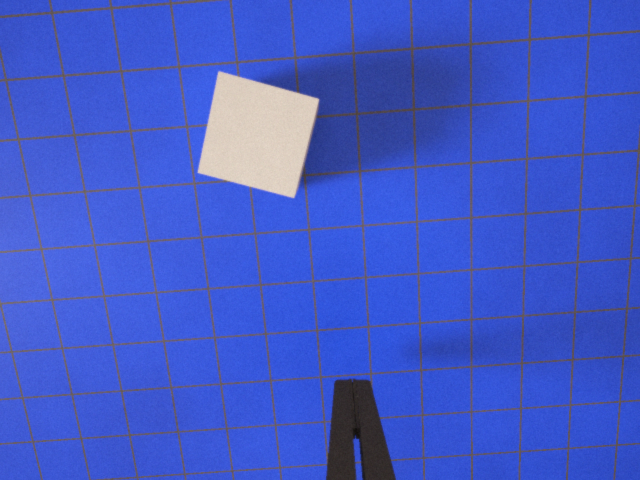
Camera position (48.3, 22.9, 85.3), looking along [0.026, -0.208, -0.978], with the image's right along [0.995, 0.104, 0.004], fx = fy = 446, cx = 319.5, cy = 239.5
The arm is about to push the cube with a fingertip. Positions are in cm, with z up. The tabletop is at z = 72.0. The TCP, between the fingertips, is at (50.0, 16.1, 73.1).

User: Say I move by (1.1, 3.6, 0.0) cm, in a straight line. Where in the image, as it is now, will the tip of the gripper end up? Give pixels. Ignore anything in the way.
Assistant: (404, 270)

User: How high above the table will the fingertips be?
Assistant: 1.1 cm

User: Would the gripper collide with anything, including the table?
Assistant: No.
